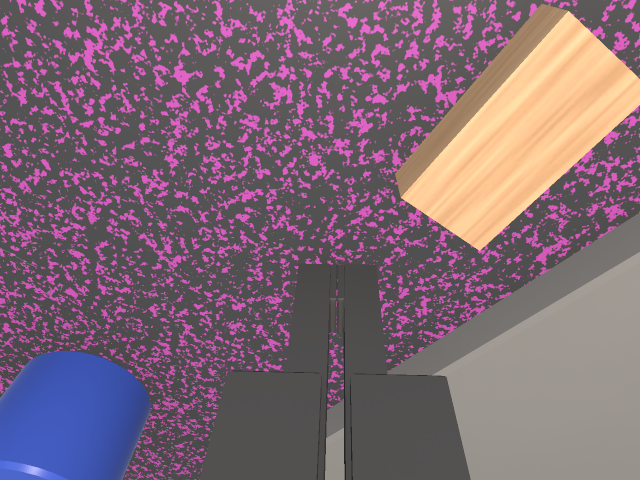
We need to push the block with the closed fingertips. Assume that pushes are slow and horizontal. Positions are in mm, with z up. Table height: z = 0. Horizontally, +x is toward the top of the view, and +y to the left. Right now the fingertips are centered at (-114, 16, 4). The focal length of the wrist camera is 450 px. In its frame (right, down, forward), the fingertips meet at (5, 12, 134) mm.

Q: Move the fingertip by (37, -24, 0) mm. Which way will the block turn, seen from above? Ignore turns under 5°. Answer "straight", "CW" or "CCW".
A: CW

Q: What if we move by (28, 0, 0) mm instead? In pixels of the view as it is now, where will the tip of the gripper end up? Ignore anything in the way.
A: (339, 196)
